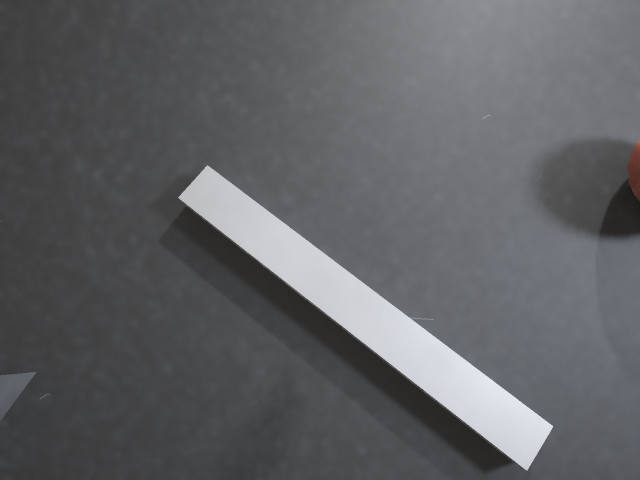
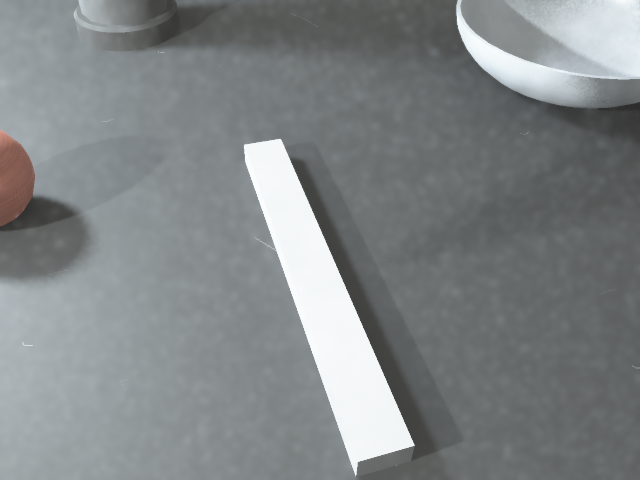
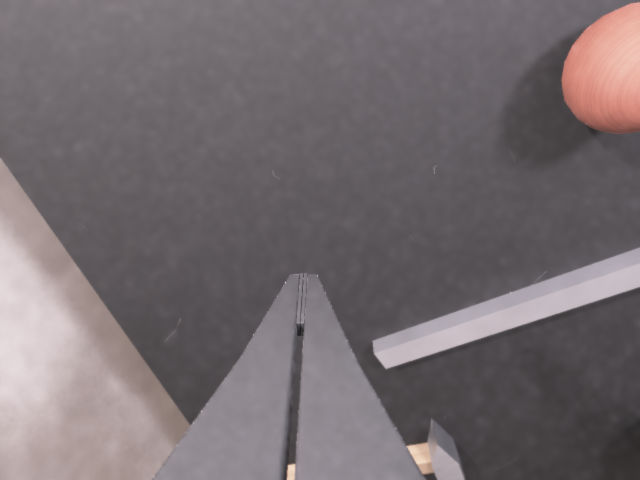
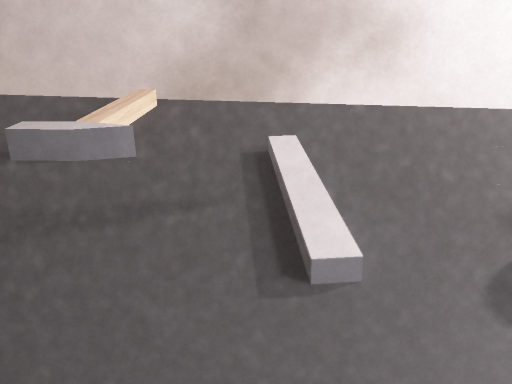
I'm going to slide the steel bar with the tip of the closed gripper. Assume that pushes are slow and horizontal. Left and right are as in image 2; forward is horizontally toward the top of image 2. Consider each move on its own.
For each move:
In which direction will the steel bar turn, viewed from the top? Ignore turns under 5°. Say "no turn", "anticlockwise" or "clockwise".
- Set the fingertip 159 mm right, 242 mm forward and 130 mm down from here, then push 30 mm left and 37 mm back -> anticlockwise
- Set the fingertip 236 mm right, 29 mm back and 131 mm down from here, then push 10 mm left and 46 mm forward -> no turn
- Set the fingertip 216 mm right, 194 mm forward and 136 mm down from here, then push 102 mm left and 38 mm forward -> anticlockwise
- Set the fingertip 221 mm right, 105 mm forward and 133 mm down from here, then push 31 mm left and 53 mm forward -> no turn
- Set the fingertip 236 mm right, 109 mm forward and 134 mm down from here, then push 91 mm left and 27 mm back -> clockwise
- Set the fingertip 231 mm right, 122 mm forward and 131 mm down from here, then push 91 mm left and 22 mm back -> clockwise
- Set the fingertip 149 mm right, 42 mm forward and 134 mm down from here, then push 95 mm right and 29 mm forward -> anticlockwise
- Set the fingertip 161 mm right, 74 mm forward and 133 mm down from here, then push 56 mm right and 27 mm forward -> anticlockwise
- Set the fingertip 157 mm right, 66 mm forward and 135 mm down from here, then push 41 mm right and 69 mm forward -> no turn
